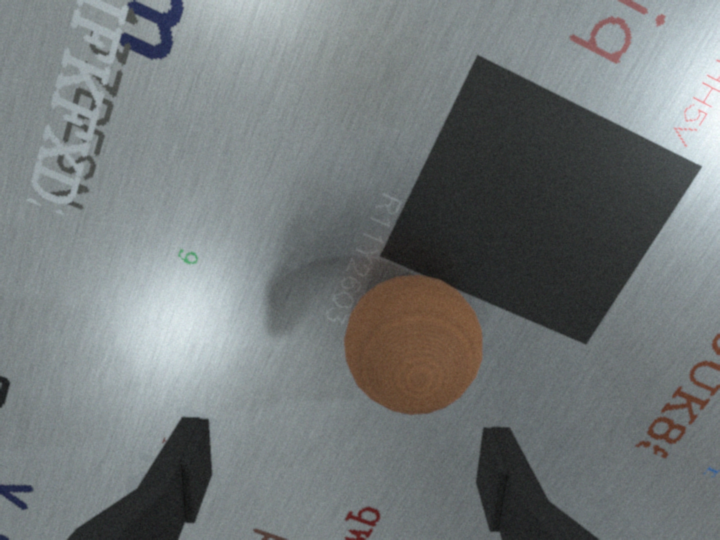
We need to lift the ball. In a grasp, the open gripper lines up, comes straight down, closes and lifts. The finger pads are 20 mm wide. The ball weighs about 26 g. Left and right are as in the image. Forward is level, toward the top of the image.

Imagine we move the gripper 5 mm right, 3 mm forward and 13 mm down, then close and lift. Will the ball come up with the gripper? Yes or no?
No
